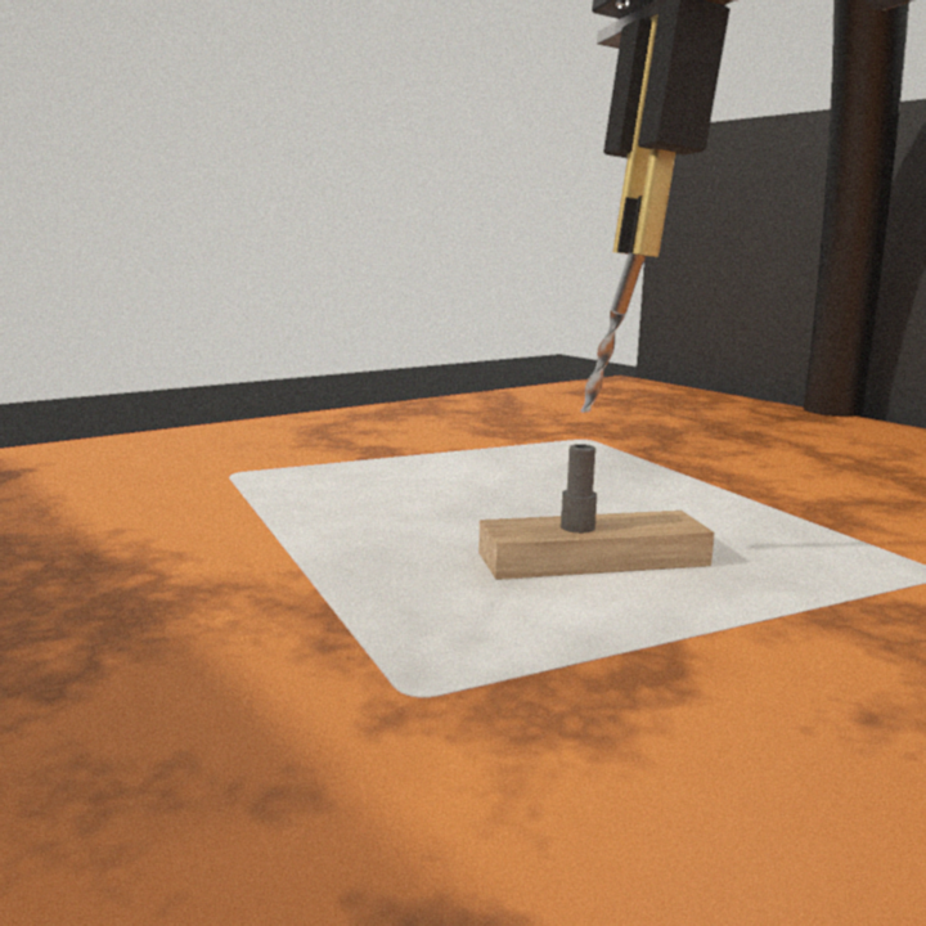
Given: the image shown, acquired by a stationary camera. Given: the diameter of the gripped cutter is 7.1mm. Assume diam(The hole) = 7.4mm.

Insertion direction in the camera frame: [-0.02, 0.97, 0.25]

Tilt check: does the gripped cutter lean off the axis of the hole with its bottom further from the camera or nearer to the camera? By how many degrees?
12° further

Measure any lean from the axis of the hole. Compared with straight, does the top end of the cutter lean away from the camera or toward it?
toward
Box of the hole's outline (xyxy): [574, 444, 590, 448]

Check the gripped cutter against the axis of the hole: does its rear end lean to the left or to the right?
Right

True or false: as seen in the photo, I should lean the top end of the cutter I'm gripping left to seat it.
True
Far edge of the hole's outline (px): (582, 444)
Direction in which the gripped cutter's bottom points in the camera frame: [-0.22, 0.85, 0.47]

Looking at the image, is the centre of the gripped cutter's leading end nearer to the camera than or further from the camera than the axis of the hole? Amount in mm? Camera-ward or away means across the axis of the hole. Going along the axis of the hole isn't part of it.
Hard to tell from this view: probably between 7 mm nearer and 4 mm further. A closer look or another angle would help.
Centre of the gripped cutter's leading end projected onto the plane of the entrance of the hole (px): (583, 448)
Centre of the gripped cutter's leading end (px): (585, 410)
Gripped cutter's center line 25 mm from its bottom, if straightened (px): (589, 354)
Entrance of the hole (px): (582, 446)
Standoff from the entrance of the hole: 18 mm
